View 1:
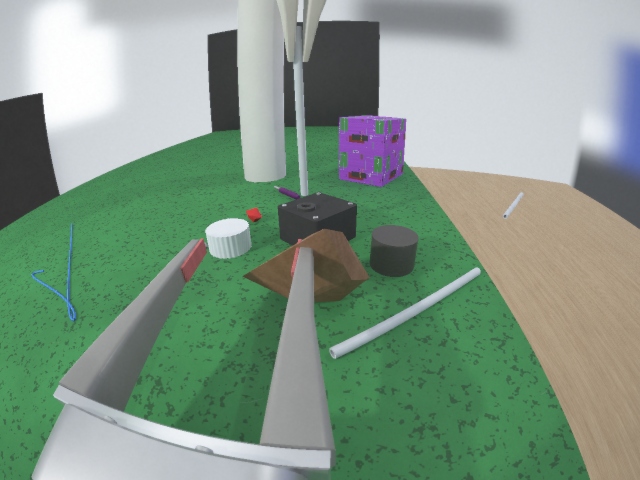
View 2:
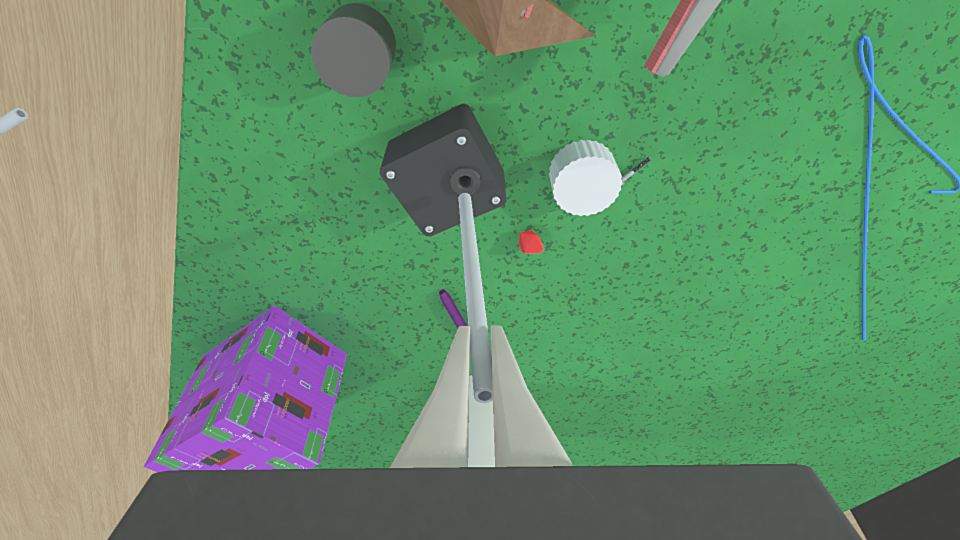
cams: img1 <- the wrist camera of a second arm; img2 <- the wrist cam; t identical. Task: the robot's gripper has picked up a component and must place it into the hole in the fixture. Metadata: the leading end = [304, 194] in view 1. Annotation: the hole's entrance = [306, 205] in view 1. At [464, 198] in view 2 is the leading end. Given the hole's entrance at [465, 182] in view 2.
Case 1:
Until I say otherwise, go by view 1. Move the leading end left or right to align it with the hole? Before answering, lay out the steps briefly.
Leading end at [304, 194], hole at [306, 205]
Gap along the axis ≈ 8.6 mm
Pushed straight in, it lands at [305, 203]
Its miss has a component of 1.2 px left
Scale that way ≈ 1.17 px/mm
Offset = 1.2 / 1.17 = 1.0 mm
=> right

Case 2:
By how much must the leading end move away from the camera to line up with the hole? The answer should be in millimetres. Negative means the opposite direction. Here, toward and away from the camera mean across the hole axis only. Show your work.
View 1: leading end at [304, 194], hole at [306, 205]
View 2: leading end at [464, 198], hole at [465, 182]
Let g be the gap along the axis, d the offset away from view 1's camera, and s the offset to the right in view 1
s ≈ -1.0 mm
In view 1 it looks 9.6 mm out along the axis: 0.94 g + 0.35 d = 9.6
In view 2 it looks 8.3 mm out along the axis: 0.51 g + 0.84 d - 0.18 s = 8.3
Solving: g = 8.5 mm, d = 4.5 mm
=> -4.5

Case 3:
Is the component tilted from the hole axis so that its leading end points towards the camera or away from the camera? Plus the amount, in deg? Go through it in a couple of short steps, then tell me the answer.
If it were straight, the component would be seen about 71° from end-on
It's seen about 63° from end-on
Its rear end leans 71 - 63 = 8° towards the camera, so its leading end points away from the camera
=> away, 8°
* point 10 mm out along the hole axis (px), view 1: [305, 194]
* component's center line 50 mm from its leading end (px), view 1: [301, 137]
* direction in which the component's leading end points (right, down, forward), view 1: [0.01, 0.81, 0.59]
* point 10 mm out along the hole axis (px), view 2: [464, 192]
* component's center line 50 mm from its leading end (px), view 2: [469, 246]
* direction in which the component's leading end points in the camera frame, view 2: [-0.07, -0.54, 0.84]
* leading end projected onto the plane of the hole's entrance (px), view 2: [464, 189]
